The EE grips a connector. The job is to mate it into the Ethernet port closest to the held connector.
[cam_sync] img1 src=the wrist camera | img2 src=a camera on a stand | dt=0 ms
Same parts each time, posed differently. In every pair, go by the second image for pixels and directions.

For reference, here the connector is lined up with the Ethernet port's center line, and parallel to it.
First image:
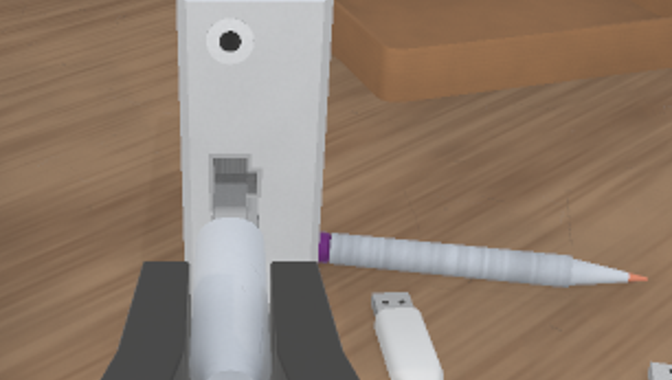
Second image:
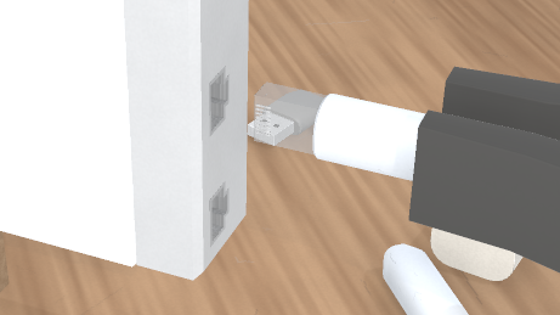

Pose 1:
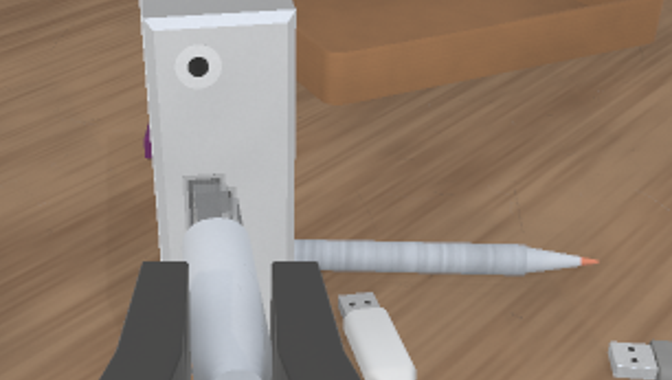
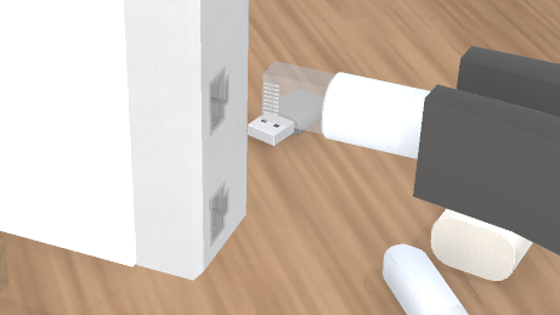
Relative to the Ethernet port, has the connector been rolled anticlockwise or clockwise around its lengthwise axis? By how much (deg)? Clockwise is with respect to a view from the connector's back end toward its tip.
clockwise, 2 degrees

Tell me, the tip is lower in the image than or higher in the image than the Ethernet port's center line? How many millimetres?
higher, 5 mm
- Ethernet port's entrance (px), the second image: [217, 101]
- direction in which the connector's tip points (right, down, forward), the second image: [-0.93, -0.23, 0.28]
